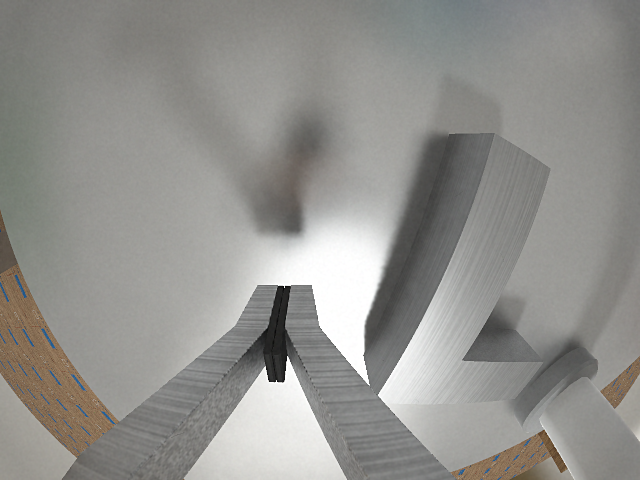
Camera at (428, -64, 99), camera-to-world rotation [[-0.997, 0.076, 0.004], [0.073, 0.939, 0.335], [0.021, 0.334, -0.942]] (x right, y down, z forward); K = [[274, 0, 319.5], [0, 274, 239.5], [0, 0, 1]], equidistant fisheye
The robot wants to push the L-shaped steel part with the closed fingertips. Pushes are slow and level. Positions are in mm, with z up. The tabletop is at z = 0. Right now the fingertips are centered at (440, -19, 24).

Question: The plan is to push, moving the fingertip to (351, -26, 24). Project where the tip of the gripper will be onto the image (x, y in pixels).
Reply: (526, 253)

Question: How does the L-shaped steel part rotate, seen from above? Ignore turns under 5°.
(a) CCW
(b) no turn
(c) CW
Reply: c

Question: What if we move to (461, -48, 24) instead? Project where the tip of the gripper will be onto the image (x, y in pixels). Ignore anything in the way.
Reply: (206, 217)
